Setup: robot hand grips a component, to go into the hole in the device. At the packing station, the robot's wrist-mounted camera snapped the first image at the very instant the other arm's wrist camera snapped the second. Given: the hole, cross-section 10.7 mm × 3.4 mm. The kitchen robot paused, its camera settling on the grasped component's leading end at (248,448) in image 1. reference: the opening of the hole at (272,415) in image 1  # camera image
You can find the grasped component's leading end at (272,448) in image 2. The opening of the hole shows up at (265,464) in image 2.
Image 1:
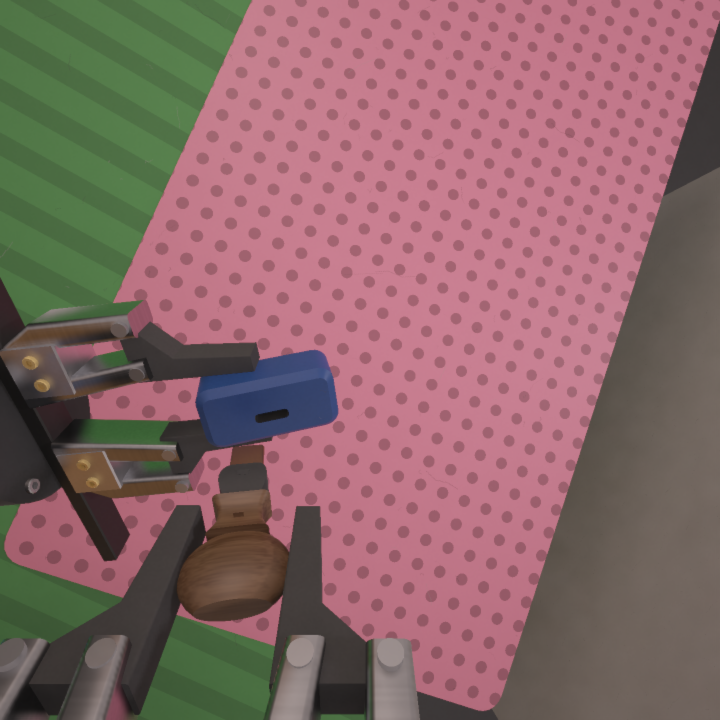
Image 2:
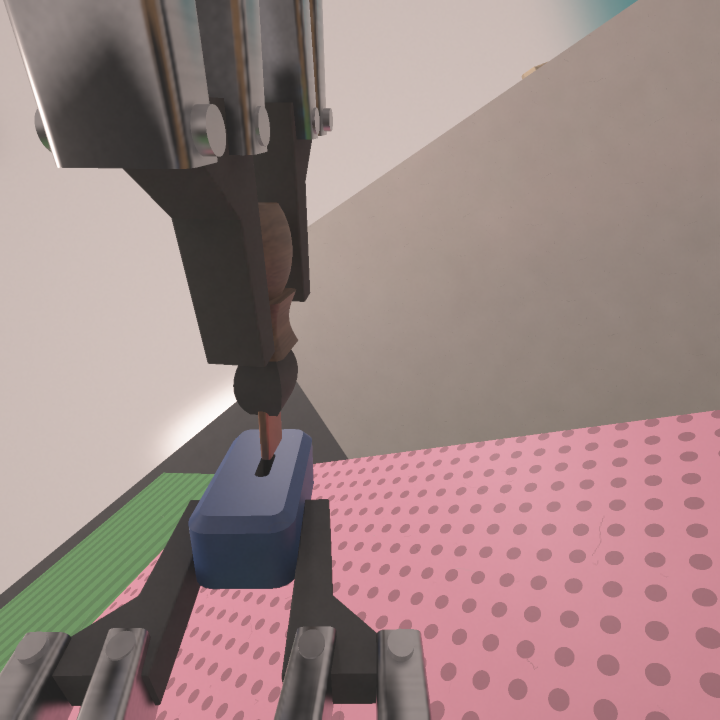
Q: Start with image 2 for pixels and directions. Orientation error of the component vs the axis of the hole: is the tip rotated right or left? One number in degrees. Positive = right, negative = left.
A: 0
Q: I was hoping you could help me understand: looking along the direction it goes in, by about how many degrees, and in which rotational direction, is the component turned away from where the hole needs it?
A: 7° clockwise
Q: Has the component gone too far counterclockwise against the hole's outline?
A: No
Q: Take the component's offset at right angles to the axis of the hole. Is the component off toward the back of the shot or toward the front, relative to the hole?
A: Toward the front
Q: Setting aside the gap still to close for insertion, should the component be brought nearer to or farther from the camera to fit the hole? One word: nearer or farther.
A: farther
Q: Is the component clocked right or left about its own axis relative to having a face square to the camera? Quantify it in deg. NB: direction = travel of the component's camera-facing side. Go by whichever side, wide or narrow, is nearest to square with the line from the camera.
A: left, 20°
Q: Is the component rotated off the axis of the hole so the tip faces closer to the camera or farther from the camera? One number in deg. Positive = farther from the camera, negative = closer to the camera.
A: 4
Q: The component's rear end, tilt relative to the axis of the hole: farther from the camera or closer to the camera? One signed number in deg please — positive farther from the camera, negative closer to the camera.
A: -4
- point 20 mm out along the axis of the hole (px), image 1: (275,455)
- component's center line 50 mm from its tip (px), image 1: (232,608)
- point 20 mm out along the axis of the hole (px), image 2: (259,387)
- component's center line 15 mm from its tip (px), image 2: (268,385)
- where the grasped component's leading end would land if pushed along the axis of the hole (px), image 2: (274,483)
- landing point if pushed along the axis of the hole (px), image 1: (248,431)
